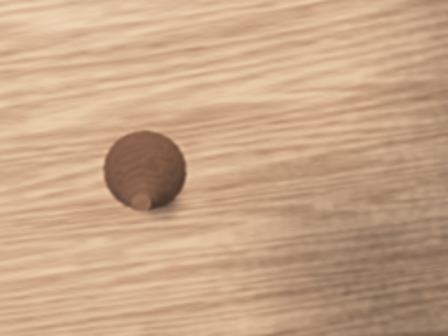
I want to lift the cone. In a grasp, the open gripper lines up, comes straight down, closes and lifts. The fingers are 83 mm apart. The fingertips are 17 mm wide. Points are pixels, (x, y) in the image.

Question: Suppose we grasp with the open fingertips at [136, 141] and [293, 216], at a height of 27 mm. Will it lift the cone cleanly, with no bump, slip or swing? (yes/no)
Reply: no
